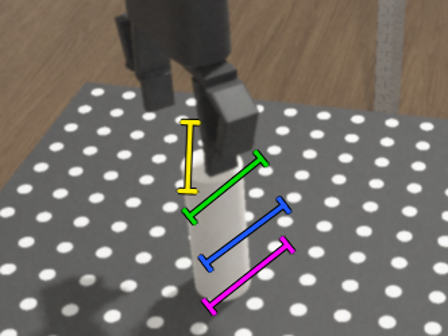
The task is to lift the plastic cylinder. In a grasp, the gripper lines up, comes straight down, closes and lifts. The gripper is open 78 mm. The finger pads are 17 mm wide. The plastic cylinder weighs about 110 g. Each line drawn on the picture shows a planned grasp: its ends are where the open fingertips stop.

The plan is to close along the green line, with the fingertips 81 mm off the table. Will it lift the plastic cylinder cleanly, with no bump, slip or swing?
Yes
